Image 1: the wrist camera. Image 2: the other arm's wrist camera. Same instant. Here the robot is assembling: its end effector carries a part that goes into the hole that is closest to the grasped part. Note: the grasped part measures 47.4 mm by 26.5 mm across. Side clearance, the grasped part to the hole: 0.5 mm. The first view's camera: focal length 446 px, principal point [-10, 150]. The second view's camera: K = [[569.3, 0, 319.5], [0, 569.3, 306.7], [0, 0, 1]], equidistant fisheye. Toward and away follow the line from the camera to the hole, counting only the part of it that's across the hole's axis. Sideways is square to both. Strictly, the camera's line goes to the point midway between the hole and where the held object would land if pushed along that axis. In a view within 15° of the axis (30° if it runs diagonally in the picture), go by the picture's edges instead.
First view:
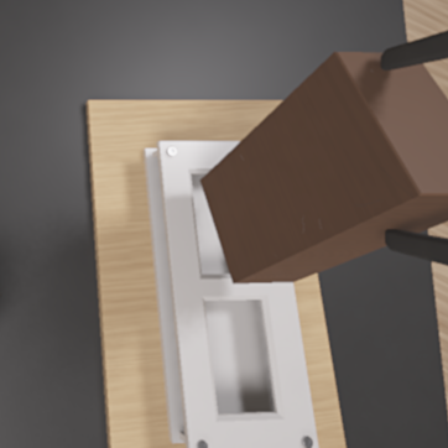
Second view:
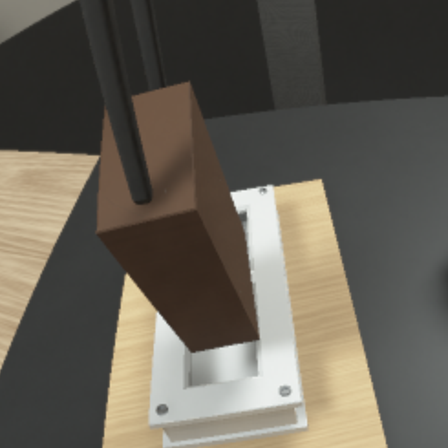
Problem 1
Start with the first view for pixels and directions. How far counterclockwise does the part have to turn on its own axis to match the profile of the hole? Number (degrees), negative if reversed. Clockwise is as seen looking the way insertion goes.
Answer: 0

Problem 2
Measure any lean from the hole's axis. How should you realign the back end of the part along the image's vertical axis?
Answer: Tilt it down

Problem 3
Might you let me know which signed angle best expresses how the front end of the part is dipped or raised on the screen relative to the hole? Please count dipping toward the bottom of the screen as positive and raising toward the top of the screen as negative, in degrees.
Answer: +18°

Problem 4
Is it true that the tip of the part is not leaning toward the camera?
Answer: No

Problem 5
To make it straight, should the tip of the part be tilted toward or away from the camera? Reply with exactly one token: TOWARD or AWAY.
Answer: AWAY

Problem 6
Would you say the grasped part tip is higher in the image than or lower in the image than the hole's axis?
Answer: Lower

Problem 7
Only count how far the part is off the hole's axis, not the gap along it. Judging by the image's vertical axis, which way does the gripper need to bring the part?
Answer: Up

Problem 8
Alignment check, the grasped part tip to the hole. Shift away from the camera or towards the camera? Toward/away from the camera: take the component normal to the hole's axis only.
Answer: Away

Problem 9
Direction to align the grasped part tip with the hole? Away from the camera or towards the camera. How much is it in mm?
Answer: Away, 3.9 mm

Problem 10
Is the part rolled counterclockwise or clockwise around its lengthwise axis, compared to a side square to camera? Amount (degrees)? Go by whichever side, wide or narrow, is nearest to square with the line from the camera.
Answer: Clockwise, 27°
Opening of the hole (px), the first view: [225, 222]
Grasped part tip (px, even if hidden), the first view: [243, 228]
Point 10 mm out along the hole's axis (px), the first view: [238, 220]
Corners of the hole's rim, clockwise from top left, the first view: [192, 172], [246, 172], [260, 273], [203, 274]
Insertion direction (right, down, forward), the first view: [-0.05, 0.21, 0.98]
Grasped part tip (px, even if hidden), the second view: [219, 291]
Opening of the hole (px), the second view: [221, 332]
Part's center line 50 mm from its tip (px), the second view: [181, 220]
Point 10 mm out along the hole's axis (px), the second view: [215, 315]
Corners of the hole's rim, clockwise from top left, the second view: [190, 297], [251, 286], [257, 373], [188, 384]
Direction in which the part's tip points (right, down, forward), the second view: [0.09, 0.42, 0.90]
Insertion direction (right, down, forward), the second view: [0.10, 0.69, 0.72]
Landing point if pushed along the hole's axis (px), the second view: [230, 323]
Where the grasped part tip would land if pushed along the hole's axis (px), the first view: [219, 230]

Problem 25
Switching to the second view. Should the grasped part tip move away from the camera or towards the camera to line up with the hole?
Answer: Towards

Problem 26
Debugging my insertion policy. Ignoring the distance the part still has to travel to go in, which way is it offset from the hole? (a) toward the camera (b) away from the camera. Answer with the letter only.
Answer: b

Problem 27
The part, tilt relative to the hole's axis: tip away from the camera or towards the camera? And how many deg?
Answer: Away, 18°
